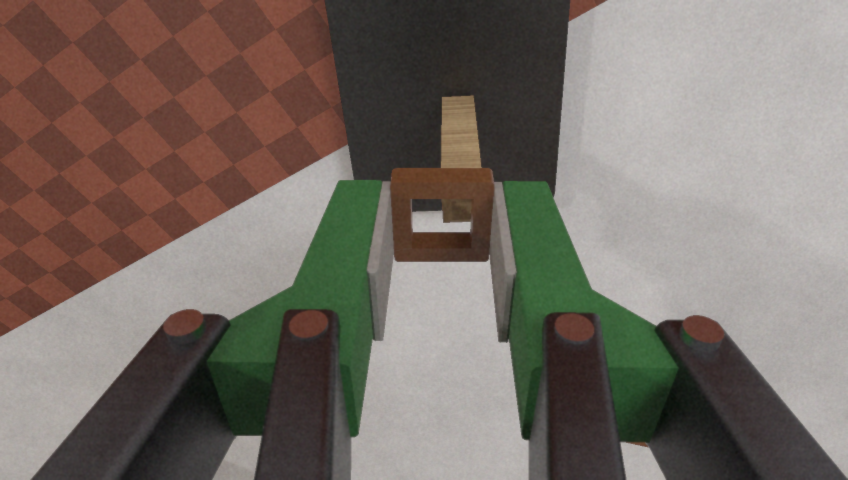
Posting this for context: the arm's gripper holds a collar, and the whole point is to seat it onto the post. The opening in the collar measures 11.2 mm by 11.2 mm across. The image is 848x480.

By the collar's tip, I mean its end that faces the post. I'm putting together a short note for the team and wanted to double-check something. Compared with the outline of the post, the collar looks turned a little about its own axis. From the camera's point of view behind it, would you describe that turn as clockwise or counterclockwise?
Clockwise
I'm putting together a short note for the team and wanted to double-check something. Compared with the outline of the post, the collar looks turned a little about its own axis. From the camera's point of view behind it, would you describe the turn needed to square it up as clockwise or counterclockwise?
Counterclockwise
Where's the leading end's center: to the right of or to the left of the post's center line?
left
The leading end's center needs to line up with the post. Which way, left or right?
right
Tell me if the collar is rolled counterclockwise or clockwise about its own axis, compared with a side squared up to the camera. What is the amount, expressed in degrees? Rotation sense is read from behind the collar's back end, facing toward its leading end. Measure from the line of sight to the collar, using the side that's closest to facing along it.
clockwise, 1°
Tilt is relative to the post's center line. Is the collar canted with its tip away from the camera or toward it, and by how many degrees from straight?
Tip toward the camera, 2°
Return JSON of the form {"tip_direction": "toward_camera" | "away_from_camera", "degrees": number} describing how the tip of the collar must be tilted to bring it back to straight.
{"tip_direction": "away_from_camera", "degrees": 2}
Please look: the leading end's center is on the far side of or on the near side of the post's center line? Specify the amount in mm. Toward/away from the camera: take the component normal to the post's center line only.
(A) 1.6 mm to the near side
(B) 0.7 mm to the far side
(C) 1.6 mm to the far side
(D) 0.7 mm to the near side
A
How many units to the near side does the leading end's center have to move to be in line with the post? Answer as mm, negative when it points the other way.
-1.6
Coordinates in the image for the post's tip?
(462, 210)
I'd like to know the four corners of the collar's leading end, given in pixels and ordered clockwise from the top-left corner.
(391, 167), (492, 167), (486, 245), (395, 245)
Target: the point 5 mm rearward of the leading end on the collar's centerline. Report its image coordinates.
(441, 224)
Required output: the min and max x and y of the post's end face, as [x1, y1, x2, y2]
[451, 200, 474, 220]
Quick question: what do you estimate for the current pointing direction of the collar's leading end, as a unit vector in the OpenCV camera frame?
[0.01, -0.61, 0.79]
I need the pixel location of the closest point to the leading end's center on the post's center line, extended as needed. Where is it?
(463, 215)
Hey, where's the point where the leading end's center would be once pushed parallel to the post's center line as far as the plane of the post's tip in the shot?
(441, 203)
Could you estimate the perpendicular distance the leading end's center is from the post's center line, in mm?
4.4 mm
